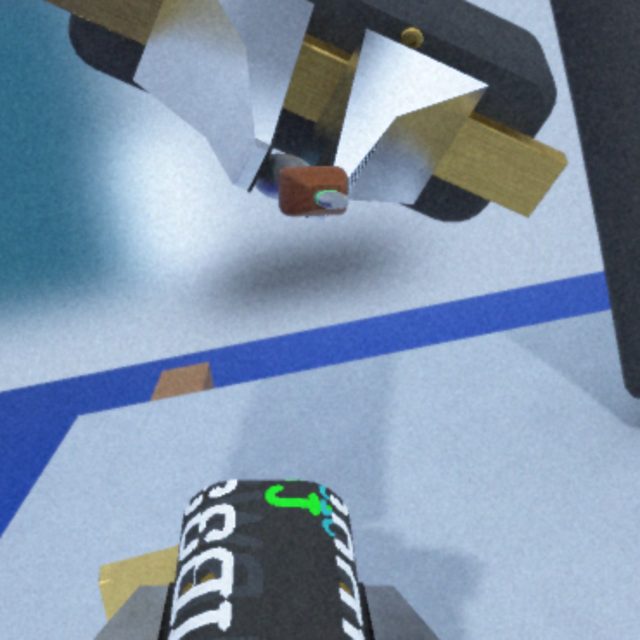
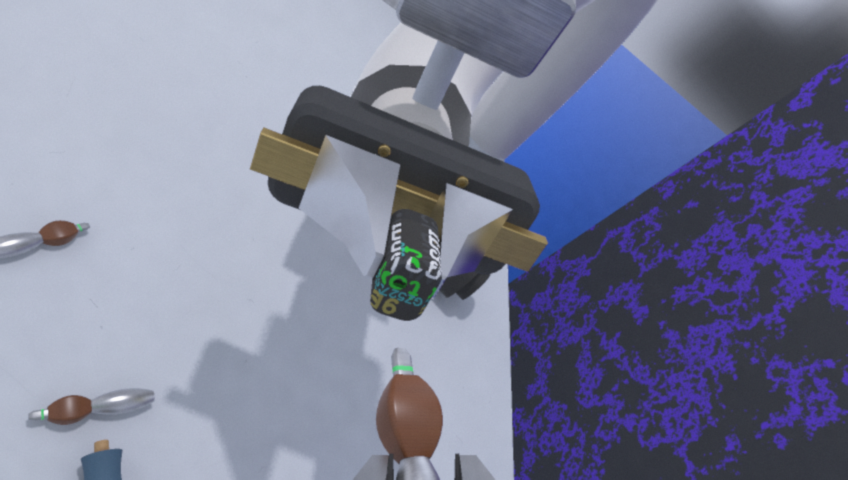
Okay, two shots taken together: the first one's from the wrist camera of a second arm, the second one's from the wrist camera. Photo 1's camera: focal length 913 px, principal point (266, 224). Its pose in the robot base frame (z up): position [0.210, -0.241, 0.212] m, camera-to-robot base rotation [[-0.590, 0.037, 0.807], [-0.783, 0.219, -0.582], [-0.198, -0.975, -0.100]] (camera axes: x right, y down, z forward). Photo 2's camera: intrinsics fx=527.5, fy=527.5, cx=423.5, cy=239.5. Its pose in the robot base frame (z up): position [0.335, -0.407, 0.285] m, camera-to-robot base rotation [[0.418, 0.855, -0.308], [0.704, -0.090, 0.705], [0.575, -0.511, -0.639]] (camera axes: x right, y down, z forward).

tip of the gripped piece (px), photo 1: (338, 203)
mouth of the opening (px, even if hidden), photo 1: (293, 544)
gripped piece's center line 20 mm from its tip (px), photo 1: (304, 187)
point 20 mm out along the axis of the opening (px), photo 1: (289, 440)
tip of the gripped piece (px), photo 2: (400, 349)
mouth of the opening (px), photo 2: (399, 284)
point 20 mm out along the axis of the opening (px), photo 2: (398, 328)
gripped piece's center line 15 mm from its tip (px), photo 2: (409, 418)
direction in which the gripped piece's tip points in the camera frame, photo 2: [-0.15, -0.75, 0.64]
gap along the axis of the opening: 52 mm
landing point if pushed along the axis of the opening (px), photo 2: (402, 221)
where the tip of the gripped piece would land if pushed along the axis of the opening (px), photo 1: (375, 374)
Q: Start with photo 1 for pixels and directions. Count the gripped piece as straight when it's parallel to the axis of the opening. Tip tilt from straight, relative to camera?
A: 10° toward the camera.
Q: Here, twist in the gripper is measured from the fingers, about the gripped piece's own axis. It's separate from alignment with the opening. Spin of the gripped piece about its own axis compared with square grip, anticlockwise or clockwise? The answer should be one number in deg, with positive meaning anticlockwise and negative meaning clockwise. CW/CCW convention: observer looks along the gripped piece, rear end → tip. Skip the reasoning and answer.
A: -24
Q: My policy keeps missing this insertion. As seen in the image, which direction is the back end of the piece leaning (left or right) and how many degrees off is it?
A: Left, 14 degrees
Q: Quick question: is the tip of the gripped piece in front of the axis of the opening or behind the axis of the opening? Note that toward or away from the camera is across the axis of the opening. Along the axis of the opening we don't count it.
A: in front
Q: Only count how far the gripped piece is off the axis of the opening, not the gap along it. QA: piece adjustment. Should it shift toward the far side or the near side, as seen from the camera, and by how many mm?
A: Far side, 21 mm
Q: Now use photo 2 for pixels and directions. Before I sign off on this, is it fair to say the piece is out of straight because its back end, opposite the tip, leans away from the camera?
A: Yes
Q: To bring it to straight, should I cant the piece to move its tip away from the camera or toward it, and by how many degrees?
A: Tip away from the camera, 16°
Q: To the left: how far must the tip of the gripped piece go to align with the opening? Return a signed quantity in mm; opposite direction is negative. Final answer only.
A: 0
